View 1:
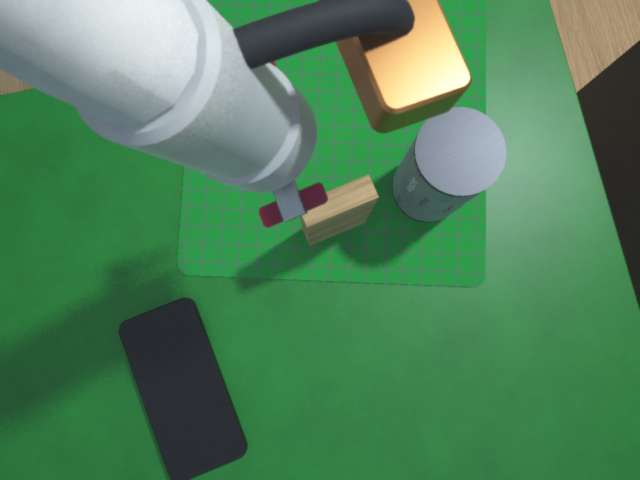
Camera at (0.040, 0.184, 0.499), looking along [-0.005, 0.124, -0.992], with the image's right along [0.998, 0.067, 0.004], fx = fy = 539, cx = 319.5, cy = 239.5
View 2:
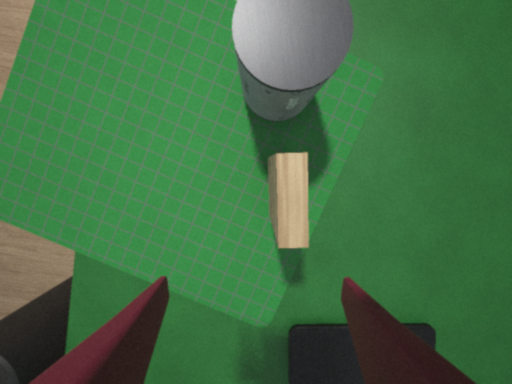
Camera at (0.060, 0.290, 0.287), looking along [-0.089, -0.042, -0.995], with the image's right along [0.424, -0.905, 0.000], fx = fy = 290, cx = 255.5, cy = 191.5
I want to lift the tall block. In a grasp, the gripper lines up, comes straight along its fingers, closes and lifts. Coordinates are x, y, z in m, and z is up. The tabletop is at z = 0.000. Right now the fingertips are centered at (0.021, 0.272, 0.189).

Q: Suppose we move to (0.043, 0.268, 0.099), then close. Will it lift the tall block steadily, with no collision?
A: Yes.

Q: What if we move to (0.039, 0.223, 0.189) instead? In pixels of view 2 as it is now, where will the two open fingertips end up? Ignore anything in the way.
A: (315, 299) and (488, 301)

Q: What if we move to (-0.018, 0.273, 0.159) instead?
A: (151, 332) and (282, 332)

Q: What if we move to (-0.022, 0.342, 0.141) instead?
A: (40, 264) and (157, 265)
